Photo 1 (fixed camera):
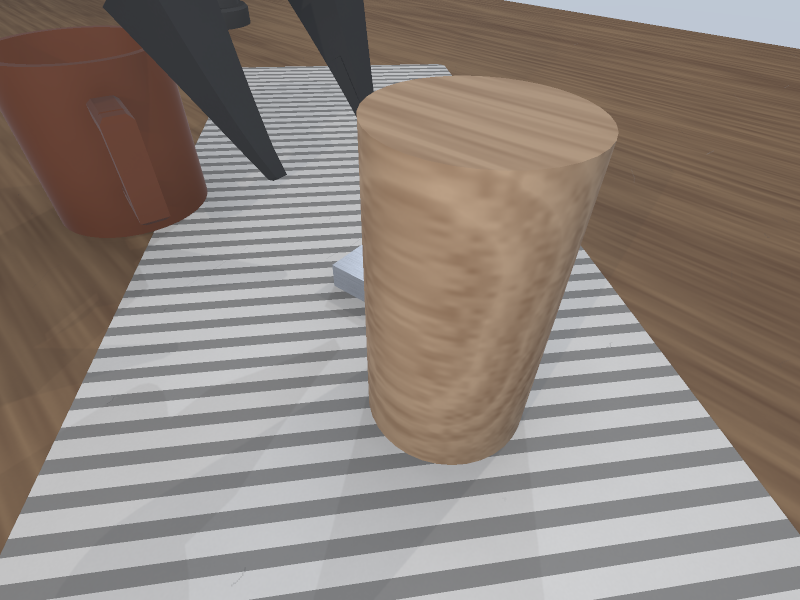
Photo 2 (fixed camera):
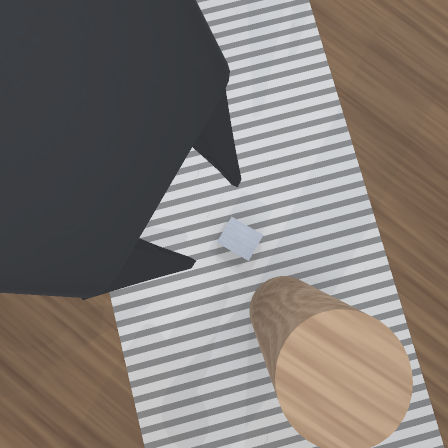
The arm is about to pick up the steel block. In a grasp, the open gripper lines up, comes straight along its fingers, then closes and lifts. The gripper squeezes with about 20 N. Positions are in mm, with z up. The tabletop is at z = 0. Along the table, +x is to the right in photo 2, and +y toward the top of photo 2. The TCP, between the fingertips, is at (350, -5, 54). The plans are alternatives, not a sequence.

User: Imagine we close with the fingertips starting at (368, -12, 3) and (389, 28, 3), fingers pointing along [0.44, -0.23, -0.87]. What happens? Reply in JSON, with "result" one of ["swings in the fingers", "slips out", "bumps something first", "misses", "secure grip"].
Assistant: {"result": "bumps something first"}

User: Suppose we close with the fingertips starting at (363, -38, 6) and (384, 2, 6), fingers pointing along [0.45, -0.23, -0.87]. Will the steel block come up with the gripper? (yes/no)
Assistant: yes

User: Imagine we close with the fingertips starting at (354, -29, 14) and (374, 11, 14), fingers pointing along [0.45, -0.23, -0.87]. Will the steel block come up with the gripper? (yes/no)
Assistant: no

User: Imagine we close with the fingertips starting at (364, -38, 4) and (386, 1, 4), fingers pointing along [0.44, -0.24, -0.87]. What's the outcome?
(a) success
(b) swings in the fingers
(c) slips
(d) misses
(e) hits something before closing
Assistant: a

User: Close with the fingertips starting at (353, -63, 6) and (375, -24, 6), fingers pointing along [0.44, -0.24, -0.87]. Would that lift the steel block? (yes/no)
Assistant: no

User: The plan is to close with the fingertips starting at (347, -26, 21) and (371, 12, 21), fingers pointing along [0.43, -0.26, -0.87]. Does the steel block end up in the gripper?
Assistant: No

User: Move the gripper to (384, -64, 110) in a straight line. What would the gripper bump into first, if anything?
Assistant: Nothing

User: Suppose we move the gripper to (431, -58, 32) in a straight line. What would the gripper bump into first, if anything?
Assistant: The wooden cylinder

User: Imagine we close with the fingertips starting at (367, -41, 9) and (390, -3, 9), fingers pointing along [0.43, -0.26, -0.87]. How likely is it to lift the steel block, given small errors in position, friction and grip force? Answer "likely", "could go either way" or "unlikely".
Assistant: could go either way

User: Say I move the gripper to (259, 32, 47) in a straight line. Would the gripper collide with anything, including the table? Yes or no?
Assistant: Yes

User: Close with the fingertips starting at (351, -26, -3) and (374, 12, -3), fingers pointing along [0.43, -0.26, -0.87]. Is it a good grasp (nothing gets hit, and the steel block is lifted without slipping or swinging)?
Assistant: No.

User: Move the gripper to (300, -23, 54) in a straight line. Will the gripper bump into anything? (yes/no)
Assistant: no
